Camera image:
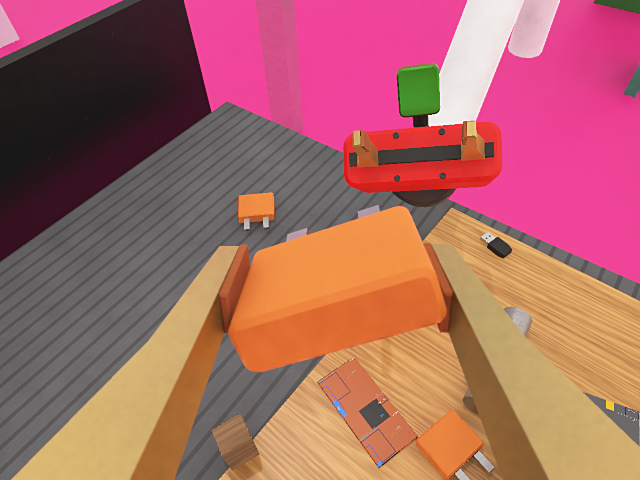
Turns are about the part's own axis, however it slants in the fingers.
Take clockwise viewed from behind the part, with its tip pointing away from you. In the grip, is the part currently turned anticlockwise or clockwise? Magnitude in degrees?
18.5 degrees anticlockwise
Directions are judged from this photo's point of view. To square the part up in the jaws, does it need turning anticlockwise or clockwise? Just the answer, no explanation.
Clockwise
